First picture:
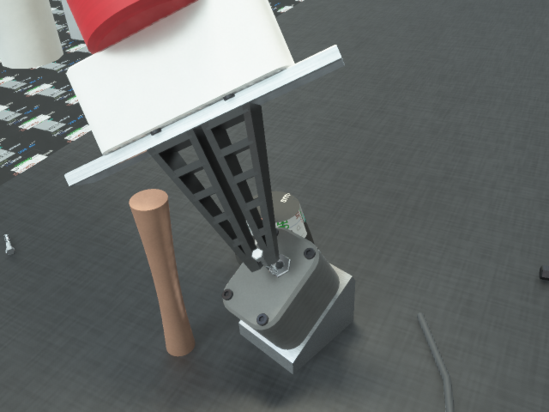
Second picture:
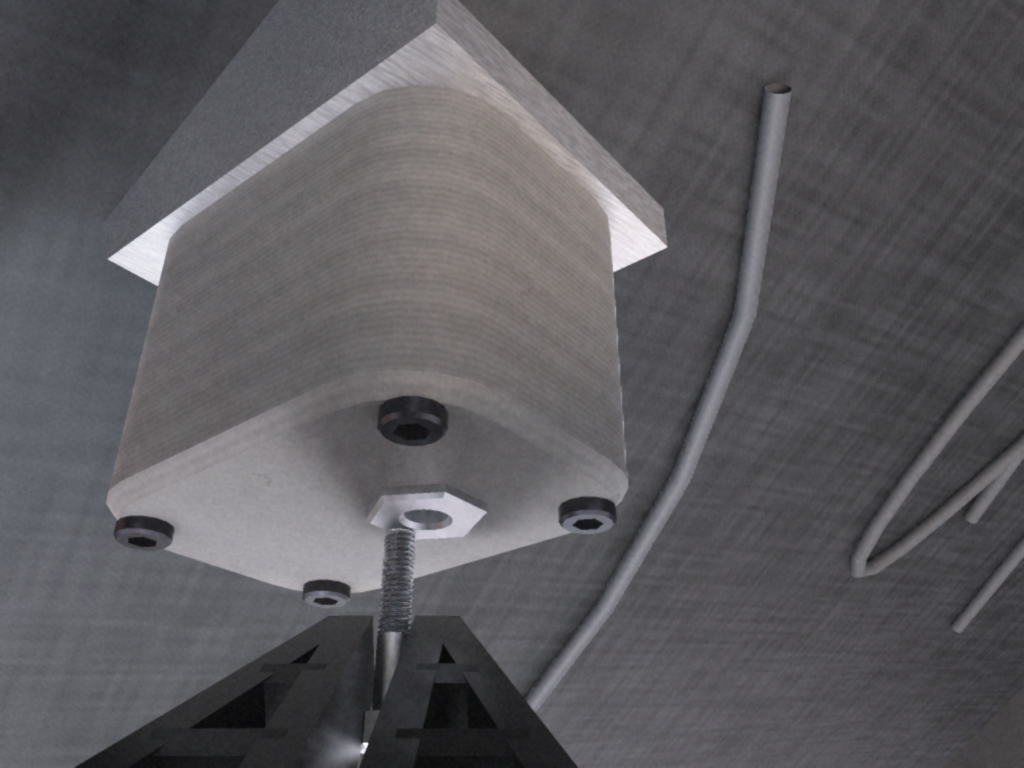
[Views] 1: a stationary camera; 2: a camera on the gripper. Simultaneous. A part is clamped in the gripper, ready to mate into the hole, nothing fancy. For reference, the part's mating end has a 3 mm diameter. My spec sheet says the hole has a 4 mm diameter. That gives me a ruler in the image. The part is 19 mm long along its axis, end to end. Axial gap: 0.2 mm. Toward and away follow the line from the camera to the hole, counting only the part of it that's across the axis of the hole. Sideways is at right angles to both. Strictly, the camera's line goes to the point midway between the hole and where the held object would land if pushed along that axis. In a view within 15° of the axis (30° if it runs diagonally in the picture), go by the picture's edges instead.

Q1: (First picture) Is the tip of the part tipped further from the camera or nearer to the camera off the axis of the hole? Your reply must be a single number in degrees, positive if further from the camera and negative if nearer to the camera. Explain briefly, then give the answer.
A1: If it were straight, the part would be seen about 34° from end-on
It's seen about 34° from end-on
Its back end leans 34 - 34 = 0°
Final answer: 0
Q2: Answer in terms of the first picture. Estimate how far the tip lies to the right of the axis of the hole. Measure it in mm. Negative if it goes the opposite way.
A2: -3.6
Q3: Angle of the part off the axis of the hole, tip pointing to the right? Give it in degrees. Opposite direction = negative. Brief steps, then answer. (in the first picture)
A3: Tip at (275,272)
10 mm back along its center line: (265,262)
If it were straight, that would be at (265,263)
The difference has a component of 0.2 px to the right
At about 2.32 px/mm, that's 0.2 / 2.32 = 0.1 mm
Its back end leans asin(0.1 / 10) = 1° that way, so its tip points to the left
Final answer: -1
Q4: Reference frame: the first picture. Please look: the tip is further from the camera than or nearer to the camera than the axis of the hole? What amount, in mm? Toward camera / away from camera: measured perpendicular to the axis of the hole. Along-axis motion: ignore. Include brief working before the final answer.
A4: The first picture: tip at (275,272), hole at (279,264)
The second picture: tip at (400,533), hole at (425,520)
Let g be the gap along the axis, d the offset away from the first picture's camera, and s the offset to the right in the first picture
s ≈ -3.6 mm
In the first picture it looks -1.1 mm out along the axis: 0.56 g + 0.83 d + 0.01 s = -1.1
In the second picture it looks 1.4 mm out along the axis: 0.92 g - 0.32 d - 0.21 s = 1.4
Solving: g = 0.2 mm, d = -1.4 mm
Final answer: Nearer, 1.4 mm
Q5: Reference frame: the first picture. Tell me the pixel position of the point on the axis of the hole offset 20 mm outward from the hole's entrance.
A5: (260,245)
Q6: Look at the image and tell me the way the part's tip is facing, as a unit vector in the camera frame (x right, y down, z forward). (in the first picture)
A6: [0.39, 0.50, 0.77]
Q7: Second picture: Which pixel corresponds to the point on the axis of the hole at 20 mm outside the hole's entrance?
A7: (413,752)
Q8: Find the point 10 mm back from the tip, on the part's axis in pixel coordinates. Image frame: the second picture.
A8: (393,640)
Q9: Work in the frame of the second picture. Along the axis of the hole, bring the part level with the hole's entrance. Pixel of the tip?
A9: (400,532)
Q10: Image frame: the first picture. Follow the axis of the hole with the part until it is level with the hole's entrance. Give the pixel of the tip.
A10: (275,272)
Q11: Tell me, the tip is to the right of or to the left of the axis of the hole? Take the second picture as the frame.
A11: Left
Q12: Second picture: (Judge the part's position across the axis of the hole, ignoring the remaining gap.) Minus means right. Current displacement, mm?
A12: 2.3 mm
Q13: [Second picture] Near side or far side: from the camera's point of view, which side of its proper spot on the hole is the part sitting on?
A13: Far side
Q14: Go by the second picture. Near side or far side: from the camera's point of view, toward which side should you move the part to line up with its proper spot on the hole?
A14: Near side
